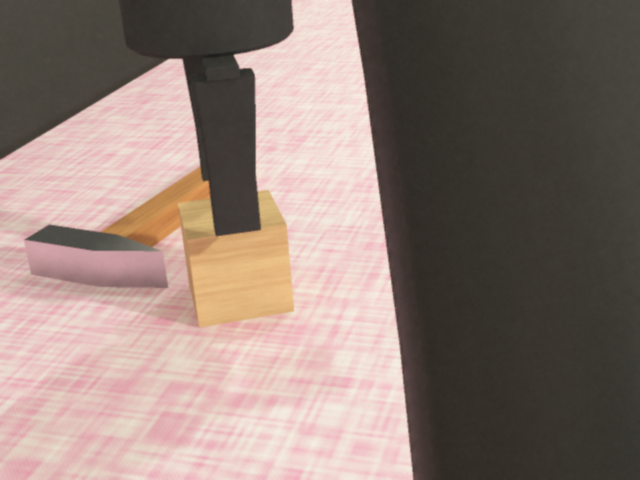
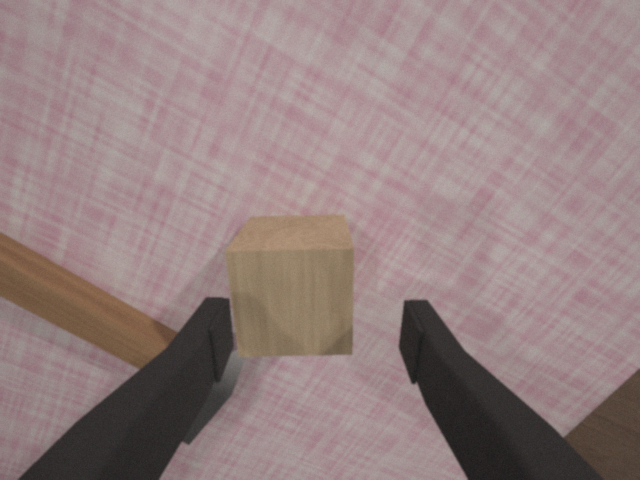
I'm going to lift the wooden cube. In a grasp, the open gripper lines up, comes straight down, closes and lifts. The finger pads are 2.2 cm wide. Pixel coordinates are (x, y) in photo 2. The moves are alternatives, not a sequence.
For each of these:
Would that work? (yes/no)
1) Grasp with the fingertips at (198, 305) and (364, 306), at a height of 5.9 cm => no
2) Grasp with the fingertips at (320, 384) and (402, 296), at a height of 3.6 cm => no
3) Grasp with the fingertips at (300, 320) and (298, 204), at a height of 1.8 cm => yes
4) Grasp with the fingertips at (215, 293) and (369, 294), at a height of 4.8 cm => yes
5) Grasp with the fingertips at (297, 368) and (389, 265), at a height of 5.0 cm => no
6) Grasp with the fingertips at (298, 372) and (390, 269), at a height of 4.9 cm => no
